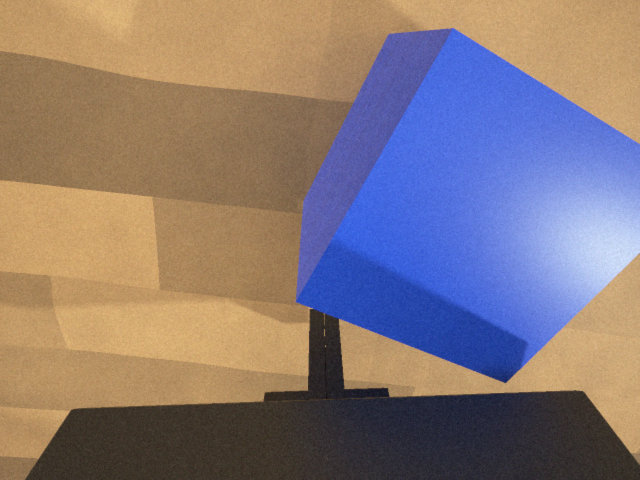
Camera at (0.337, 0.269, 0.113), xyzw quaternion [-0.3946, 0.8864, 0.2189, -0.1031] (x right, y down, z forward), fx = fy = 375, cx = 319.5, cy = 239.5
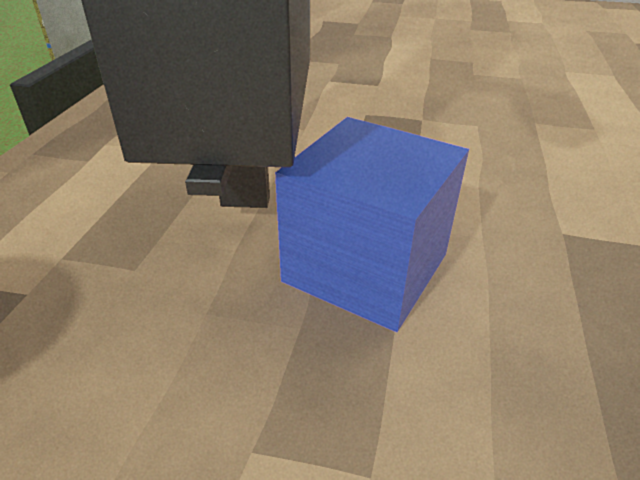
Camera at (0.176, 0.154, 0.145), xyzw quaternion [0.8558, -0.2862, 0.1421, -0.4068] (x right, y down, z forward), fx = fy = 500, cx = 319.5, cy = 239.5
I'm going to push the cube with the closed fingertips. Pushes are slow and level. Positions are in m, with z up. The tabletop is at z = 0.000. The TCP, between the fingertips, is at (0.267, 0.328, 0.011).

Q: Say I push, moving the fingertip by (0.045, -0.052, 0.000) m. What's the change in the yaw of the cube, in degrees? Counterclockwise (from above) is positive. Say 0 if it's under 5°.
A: -41

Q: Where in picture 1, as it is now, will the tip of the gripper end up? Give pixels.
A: (359, 137)

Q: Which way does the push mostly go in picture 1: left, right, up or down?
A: up

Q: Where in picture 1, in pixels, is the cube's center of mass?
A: (443, 196)

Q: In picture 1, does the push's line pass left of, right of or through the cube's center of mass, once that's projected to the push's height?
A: Left of it

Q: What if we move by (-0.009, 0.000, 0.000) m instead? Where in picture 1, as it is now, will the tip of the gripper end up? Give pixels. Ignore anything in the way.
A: (341, 346)

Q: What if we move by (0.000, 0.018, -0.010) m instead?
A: (289, 339)
